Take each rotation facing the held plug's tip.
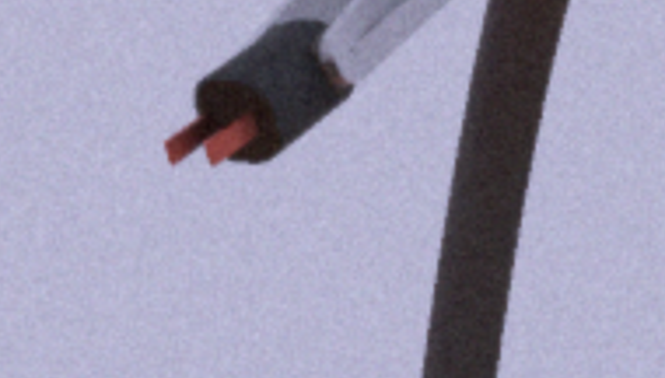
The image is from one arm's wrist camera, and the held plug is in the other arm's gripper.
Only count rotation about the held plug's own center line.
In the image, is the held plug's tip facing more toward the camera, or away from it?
Toward

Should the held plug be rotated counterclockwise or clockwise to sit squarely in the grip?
Counterclockwise
